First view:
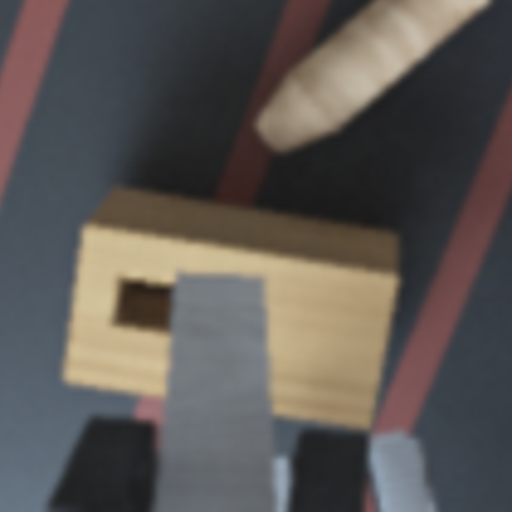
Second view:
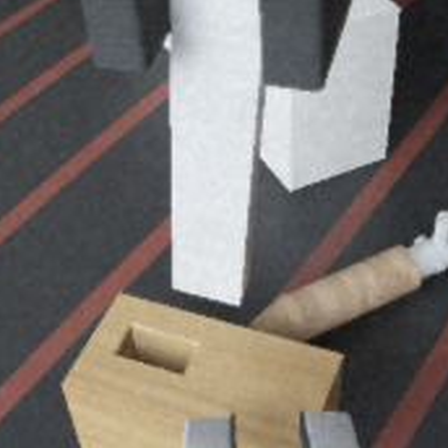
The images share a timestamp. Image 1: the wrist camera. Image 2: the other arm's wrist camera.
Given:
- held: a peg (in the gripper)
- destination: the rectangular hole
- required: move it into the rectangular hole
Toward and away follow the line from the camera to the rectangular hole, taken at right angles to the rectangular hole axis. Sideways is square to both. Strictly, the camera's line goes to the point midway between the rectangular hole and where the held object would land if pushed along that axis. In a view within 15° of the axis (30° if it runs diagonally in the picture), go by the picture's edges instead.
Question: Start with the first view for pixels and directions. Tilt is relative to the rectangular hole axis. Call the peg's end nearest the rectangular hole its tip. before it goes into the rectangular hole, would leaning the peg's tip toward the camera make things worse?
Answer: yes
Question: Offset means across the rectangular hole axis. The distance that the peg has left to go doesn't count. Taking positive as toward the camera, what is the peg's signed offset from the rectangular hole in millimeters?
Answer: +9 mm
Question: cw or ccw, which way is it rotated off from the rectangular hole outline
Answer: ccw
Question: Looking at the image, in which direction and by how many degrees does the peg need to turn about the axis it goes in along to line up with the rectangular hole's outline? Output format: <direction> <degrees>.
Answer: clockwise 5
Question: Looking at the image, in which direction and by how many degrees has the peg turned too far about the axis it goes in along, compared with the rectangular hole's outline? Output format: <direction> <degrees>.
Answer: counterclockwise 5
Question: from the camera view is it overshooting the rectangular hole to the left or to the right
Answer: to the right
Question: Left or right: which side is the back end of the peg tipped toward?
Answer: Right
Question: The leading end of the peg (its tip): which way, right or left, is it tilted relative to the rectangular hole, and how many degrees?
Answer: Left, 7°
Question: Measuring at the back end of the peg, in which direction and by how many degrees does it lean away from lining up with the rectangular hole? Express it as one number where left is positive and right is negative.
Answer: -7°
